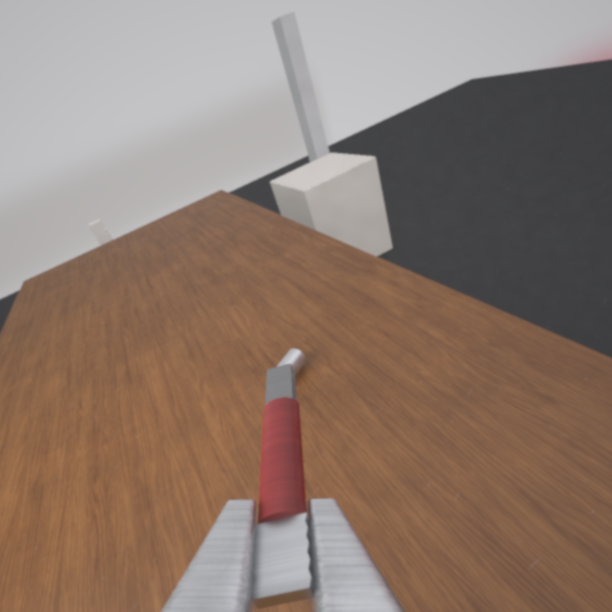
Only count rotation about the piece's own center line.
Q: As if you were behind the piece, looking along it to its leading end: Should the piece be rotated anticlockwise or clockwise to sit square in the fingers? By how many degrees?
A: 18.7° clockwise

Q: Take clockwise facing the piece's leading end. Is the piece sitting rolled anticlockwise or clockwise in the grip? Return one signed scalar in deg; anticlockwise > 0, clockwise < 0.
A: -18.7

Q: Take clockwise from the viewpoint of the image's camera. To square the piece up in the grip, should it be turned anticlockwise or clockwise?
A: Clockwise

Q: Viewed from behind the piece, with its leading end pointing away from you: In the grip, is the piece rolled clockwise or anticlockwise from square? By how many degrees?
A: 18.7° anticlockwise
